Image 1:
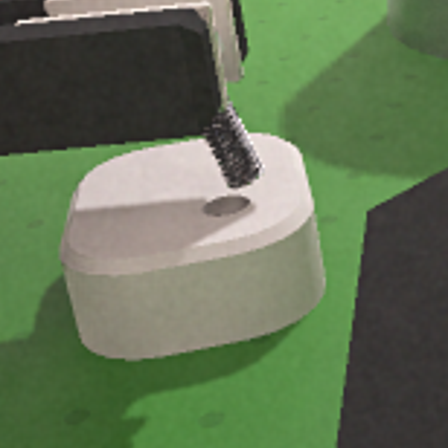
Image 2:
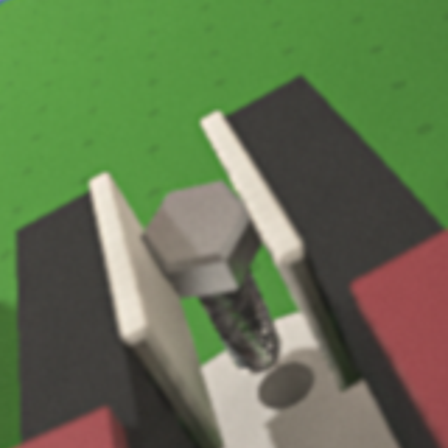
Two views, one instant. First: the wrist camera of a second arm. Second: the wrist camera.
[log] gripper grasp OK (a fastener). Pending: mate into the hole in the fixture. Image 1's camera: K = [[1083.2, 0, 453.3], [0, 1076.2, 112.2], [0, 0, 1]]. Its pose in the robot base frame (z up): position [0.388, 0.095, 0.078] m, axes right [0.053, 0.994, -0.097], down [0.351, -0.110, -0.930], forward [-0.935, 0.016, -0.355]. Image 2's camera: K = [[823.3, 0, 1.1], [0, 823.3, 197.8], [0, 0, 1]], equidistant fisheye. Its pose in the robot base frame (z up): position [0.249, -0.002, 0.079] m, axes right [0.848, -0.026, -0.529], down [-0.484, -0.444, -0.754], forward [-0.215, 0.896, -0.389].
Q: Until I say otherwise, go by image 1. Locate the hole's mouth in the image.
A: (226, 205)
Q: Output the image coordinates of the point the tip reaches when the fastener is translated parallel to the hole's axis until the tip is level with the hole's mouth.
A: (250, 199)
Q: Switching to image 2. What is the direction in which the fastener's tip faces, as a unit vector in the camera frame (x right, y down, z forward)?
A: [0.47, 0.63, 0.62]
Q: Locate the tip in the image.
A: (257, 351)
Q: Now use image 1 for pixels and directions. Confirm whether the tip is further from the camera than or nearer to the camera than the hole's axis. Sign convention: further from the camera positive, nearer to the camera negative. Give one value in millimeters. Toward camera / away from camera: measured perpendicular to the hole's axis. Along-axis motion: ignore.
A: +0.4
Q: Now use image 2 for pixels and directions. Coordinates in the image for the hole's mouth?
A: (285, 385)
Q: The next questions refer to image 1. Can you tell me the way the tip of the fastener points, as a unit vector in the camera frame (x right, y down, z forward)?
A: [0.35, 0.86, 0.38]
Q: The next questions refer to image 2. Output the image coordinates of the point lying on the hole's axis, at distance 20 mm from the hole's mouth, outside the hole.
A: (214, 252)
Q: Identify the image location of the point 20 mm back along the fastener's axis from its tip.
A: (204, 243)
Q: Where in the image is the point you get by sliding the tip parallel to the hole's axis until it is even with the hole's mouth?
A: (267, 371)
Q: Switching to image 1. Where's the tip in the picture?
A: (246, 178)
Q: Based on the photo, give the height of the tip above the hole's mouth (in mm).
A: 3.4 mm
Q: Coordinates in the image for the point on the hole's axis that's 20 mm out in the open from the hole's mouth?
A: (200, 73)
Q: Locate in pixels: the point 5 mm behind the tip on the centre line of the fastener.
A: (231, 148)
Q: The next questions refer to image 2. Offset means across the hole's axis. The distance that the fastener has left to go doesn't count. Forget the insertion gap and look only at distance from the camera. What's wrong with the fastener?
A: Too far from the camera.
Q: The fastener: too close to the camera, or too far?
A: Too far
